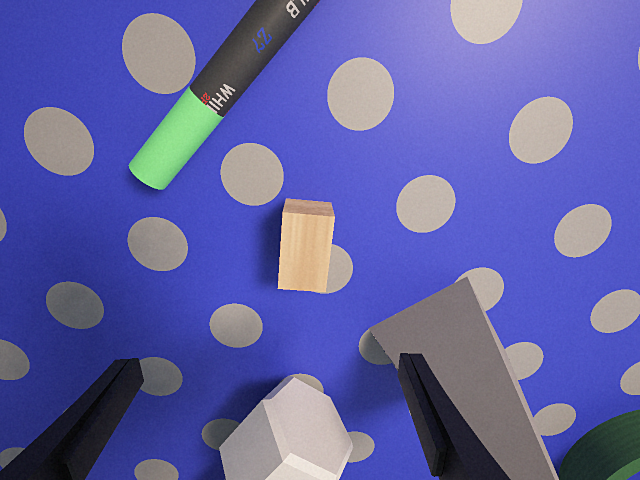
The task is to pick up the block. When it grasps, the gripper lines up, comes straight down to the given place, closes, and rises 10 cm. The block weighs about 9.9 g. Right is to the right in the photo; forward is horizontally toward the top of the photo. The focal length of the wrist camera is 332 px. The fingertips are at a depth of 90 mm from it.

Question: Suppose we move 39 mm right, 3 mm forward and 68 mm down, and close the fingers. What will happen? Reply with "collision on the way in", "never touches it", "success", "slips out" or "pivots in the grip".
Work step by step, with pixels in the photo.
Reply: Open fingertips: (295, 255) and (444, 254)
Their height above the table: 11 mm
Way in: a finger hits the block at (294, 274).
Answer: collision on the way in
